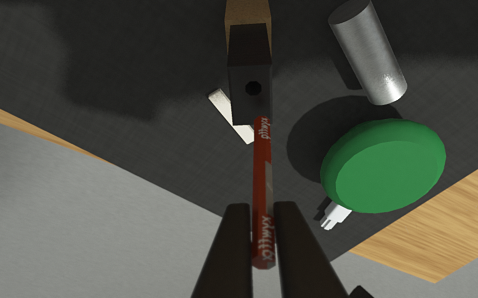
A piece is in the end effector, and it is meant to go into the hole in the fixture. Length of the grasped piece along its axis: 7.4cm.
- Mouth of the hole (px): x=253, y=88
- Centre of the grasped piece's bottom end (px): x=261, y=122
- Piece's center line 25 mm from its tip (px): x=262, y=157
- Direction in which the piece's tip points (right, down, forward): [0.04, -0.62, 0.78]
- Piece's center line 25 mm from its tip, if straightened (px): x=264, y=157
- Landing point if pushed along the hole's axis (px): x=261, y=112

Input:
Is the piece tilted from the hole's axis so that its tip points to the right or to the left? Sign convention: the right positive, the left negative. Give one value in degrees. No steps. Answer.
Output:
2

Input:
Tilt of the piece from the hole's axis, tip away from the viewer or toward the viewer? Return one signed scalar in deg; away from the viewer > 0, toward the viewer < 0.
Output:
0

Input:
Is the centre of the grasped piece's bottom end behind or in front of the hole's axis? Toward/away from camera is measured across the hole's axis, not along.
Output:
Behind

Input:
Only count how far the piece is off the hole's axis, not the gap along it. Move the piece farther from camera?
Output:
No
